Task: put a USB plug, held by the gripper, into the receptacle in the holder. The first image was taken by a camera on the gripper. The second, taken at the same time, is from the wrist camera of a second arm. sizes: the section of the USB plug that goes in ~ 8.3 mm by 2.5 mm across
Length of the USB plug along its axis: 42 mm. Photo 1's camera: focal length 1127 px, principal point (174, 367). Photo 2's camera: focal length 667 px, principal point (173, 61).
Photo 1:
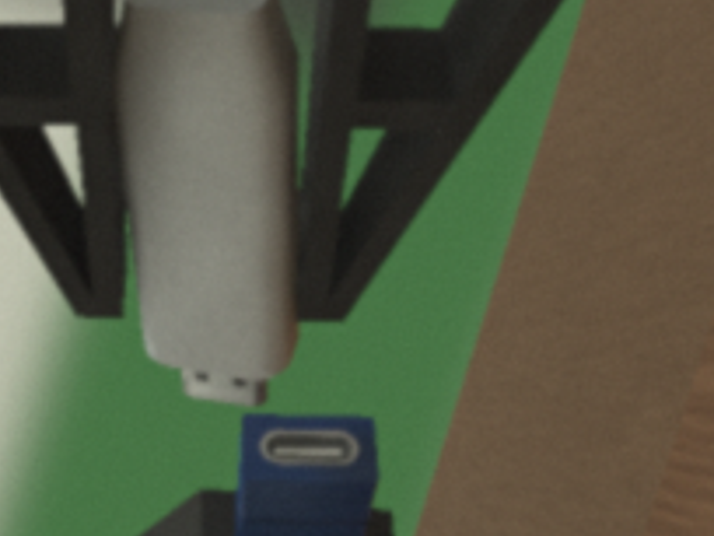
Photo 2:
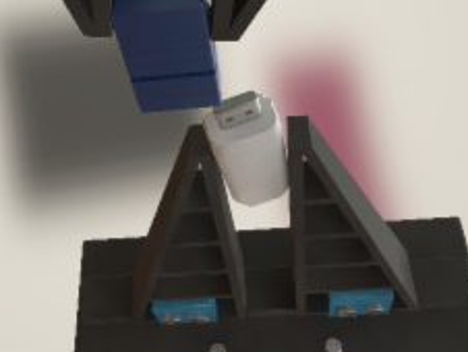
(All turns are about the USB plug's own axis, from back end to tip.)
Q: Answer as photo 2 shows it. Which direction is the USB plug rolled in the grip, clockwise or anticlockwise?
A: Anticlockwise
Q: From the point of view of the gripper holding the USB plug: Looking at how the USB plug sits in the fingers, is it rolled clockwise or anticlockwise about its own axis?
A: Clockwise
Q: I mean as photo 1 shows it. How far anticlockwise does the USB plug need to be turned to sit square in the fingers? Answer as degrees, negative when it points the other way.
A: 14.4
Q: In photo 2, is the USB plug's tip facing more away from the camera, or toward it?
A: Toward
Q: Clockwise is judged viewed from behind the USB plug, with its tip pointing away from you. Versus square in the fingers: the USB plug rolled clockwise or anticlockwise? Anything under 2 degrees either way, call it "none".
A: Clockwise
